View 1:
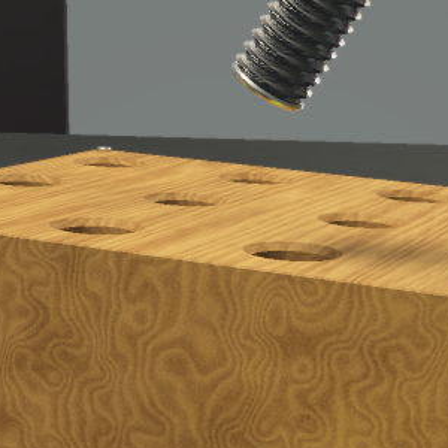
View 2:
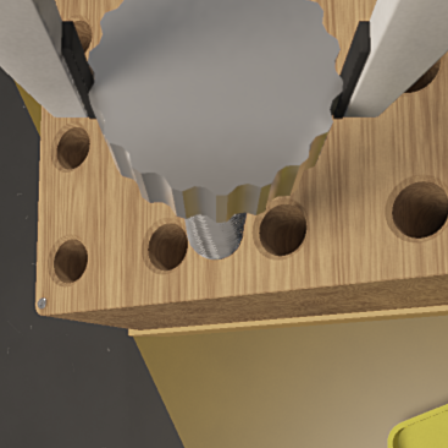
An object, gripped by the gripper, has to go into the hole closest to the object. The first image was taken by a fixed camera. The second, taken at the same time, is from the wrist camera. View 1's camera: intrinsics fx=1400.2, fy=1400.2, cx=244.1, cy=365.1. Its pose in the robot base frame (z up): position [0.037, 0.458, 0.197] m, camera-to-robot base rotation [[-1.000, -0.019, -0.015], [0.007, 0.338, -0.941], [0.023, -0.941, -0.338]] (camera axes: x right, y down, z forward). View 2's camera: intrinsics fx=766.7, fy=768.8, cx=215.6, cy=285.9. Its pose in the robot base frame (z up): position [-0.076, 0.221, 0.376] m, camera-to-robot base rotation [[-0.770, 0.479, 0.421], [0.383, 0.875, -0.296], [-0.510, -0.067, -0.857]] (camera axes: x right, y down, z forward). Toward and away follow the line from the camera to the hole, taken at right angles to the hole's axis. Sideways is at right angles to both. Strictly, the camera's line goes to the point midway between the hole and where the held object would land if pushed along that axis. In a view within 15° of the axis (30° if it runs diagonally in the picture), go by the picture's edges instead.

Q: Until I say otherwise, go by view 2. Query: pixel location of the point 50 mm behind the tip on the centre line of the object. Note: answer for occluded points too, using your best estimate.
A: (215, 191)

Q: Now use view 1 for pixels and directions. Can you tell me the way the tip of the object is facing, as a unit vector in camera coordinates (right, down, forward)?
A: [-0.52, 0.75, 0.42]

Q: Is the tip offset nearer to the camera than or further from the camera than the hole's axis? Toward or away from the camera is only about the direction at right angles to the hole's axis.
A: nearer

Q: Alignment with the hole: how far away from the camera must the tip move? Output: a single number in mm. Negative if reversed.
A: 6.4

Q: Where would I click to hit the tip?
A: (265, 88)

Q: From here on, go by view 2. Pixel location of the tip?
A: (215, 233)

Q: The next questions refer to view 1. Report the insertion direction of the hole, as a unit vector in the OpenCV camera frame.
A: [-0.05, 0.96, 0.27]

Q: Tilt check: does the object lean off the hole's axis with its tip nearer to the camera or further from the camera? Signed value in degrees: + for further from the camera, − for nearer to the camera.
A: 12

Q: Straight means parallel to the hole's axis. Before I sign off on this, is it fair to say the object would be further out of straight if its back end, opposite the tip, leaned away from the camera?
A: No

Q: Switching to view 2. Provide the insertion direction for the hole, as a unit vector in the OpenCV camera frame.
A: [0.51, 0.14, 0.85]

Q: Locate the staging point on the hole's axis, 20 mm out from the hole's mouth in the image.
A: (256, 218)

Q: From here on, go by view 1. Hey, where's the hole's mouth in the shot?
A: (292, 251)

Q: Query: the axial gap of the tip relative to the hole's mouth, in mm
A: 39.8 mm

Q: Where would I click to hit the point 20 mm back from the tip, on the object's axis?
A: (311, 16)

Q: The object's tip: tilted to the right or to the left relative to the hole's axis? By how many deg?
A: left, 29°

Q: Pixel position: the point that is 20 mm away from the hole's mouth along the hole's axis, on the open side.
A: (297, 170)

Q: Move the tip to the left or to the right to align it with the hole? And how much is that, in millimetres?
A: right, 8.8 mm

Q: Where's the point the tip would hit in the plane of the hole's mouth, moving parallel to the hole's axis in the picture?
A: (256, 254)

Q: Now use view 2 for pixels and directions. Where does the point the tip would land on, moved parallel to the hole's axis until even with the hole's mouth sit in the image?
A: (267, 253)

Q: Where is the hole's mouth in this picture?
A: (280, 229)
